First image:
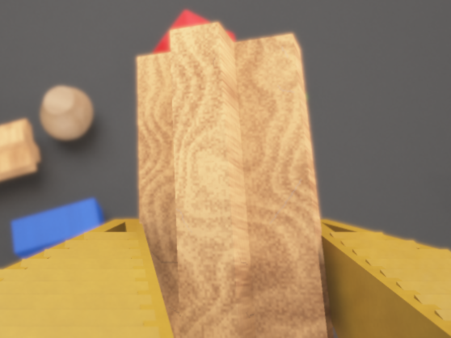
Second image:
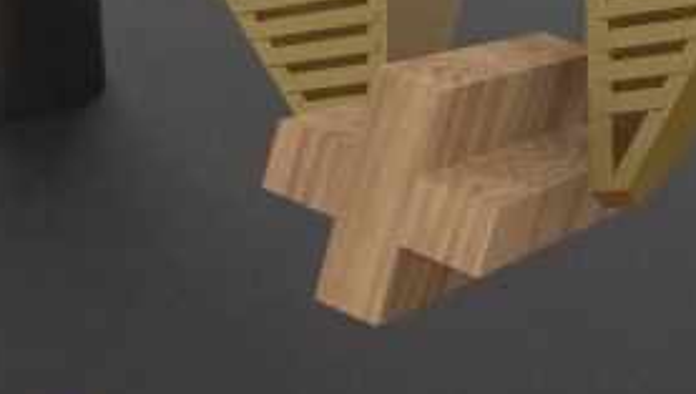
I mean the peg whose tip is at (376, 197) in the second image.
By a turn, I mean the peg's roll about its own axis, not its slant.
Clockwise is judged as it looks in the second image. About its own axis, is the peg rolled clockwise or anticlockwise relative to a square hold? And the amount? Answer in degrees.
Clockwise, 26 degrees

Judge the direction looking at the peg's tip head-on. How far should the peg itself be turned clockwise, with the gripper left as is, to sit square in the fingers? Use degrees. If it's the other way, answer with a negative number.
-26

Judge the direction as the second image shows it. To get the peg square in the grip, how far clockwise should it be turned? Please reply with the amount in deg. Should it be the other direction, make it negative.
-26

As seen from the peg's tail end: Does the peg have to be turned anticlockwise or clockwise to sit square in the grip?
Clockwise
